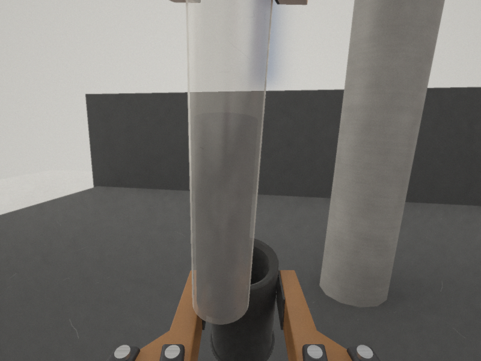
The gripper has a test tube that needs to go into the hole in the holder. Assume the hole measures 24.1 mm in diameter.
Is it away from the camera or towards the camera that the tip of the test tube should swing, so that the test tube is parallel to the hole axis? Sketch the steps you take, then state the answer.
Tip at [220, 302]
50 mm back along its center line: [224, 176]
If it were straight, that would be at [214, 185]
The difference has a component of 10.4 px away from the camera
At about 1.75 px/mm, that's 10.4 / 1.75 = 5.9 mm
Its back end leans asin(5.9 / 50) = 7° that way, so its tip points towards the camera
Final answer: Away

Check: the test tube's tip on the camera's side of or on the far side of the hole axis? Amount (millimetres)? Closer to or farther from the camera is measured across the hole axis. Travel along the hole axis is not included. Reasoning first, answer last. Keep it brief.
Tip at [220, 302], hole at [242, 260]
Gap along the axis ≈ 2.5 mm
Pushed straight in, it lands at [221, 307]
Its miss has a component of 45.4 px towards the camera
Scale that way ≈ 1.99 px/mm
Offset = 45.4 / 1.99 = 22.8 mm
Final answer: 22.8 mm to the camera's side
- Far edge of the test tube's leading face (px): [221, 284]
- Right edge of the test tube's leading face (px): [245, 302]
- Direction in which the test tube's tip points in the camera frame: [-0.05, 0.92, 0.39]
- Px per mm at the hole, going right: 2.3
